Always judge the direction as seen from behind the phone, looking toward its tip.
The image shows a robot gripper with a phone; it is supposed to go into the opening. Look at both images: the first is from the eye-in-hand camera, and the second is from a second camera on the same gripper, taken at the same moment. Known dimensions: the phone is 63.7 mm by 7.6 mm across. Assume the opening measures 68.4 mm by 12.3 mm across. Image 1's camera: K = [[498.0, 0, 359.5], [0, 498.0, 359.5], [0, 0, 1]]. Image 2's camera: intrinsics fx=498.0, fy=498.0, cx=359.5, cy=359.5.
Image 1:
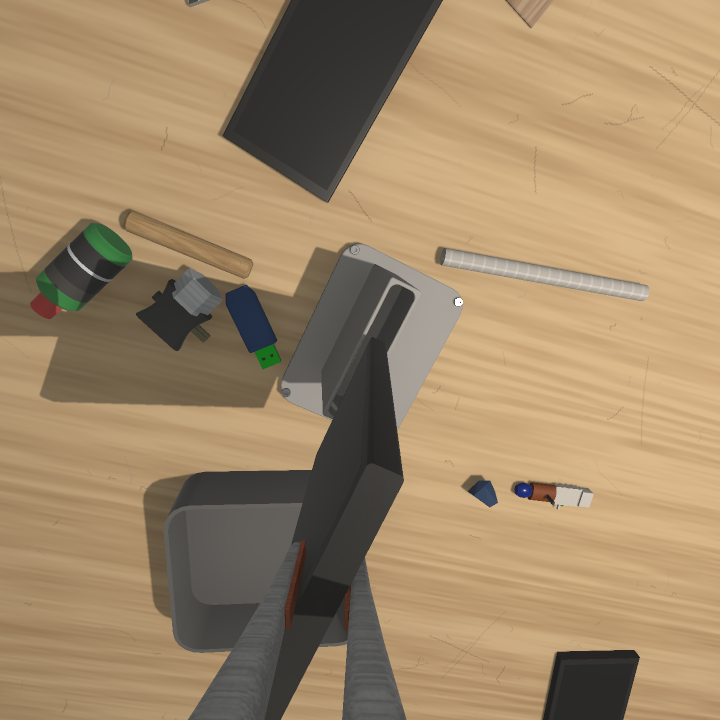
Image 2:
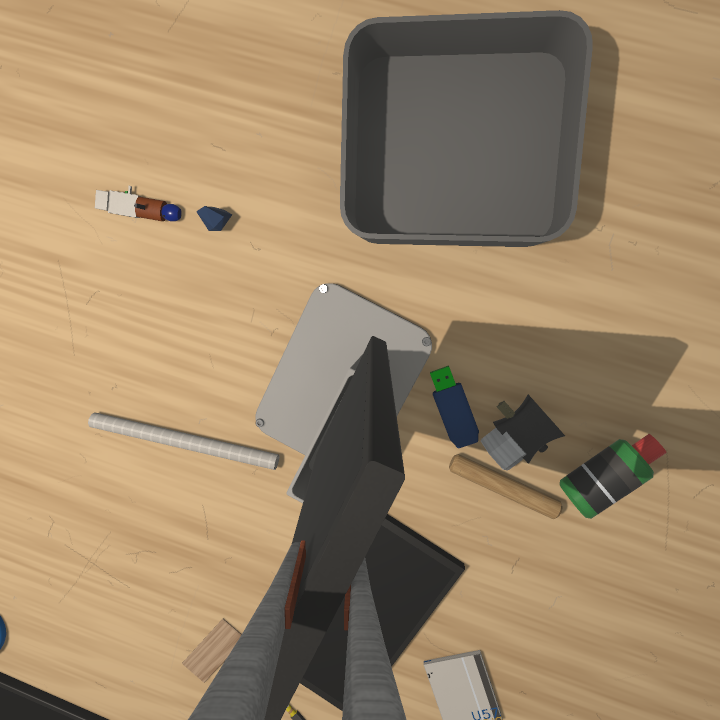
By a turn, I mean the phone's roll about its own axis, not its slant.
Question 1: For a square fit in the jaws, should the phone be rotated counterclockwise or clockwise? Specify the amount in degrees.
Counterclockwise, 24°
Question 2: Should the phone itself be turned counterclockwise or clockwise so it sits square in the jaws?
Counterclockwise
